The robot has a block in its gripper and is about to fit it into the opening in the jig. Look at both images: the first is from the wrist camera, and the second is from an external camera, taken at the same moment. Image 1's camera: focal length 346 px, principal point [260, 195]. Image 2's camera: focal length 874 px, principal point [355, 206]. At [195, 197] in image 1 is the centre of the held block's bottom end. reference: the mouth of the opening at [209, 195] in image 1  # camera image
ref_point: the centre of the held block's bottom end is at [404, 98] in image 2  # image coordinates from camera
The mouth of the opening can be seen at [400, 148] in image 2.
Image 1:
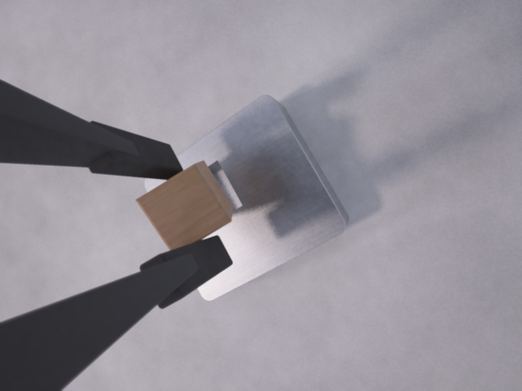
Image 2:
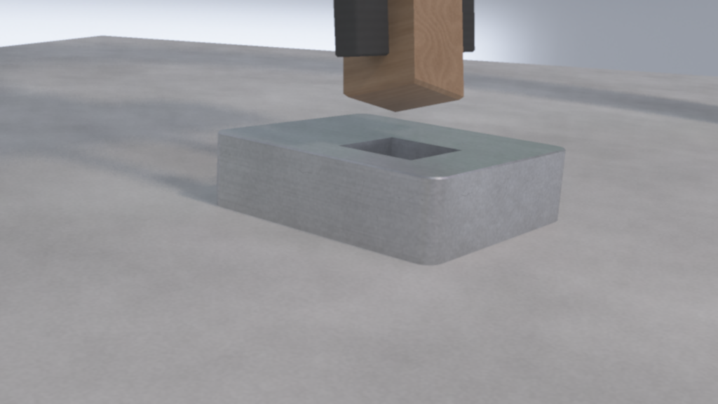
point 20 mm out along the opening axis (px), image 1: [183, 198]
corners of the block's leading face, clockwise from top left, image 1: [160, 189], [203, 163], [229, 205], [188, 230]
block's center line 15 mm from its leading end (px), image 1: [190, 203]
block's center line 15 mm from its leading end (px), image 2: [403, 36]
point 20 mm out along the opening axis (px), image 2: [406, 62]
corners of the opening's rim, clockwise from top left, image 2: [338, 145], [392, 137], [462, 150], [410, 160]
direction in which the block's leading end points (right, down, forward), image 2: [0.00, 0.99, -0.14]
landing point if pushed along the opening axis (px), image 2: [400, 147]
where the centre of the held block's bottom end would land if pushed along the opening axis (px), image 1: [209, 195]
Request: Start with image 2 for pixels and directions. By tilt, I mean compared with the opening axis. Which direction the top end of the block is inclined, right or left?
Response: It is inclined to the left.
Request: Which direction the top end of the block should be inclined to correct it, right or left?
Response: It should be inclined to the right.
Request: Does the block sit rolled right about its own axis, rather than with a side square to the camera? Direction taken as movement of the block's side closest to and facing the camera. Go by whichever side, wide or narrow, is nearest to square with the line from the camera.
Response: no
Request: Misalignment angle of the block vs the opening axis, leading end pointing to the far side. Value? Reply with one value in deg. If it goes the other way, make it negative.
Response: -22
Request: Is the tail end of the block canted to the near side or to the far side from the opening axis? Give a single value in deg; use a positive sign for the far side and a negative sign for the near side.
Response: 22
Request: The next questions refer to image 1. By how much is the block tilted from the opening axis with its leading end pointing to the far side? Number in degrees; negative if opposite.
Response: 21
